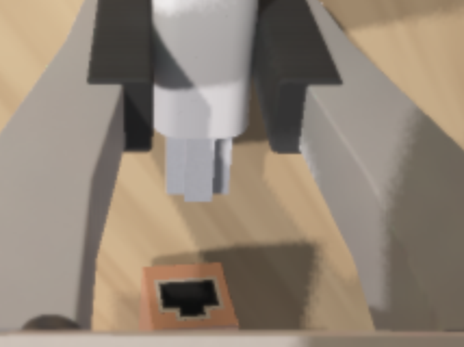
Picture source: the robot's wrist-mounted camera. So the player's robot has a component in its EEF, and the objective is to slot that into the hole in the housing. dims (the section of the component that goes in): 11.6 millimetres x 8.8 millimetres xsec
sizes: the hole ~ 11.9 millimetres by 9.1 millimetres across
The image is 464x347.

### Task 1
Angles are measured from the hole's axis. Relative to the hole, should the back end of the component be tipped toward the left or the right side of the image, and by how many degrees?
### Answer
Toward the right side, 2 degrees

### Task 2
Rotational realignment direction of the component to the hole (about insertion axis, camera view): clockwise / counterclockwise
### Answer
counterclockwise
